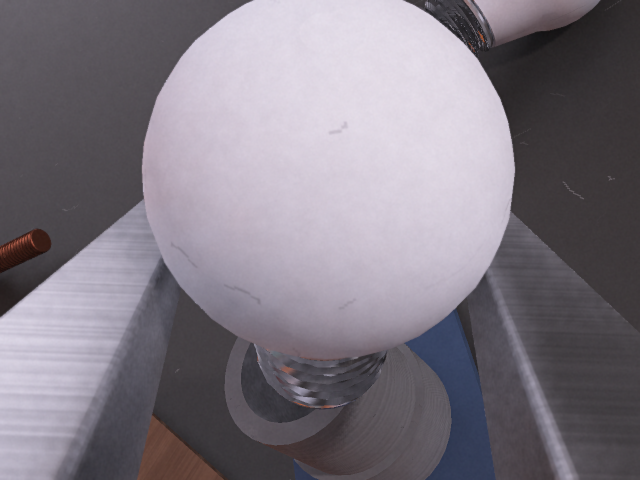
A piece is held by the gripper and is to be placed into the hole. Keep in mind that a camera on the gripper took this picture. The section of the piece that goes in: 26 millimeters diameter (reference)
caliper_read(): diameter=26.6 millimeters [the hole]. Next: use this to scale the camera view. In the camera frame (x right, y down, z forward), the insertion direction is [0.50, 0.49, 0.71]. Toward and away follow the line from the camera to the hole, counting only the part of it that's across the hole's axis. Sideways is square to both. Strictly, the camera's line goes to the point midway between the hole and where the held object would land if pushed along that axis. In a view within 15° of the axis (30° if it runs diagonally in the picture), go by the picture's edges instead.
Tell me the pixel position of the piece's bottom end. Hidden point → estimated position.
(321, 348)

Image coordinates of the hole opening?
(290, 361)

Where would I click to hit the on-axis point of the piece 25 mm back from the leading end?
(323, 288)

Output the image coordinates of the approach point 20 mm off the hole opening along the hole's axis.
(236, 325)

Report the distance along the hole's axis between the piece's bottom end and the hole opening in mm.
7.7 mm

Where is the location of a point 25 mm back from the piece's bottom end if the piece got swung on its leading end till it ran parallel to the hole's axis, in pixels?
(248, 294)

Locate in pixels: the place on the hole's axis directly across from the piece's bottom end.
(271, 348)

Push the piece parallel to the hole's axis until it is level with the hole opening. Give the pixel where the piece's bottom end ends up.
(340, 362)

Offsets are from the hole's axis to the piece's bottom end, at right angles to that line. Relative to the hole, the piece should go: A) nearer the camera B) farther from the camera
B

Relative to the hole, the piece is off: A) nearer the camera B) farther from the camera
A

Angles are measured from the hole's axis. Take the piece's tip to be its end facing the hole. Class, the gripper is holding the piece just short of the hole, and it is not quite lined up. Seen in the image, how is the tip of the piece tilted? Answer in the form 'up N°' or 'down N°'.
down 18°

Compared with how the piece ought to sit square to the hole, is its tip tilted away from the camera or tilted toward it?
Away from the camera
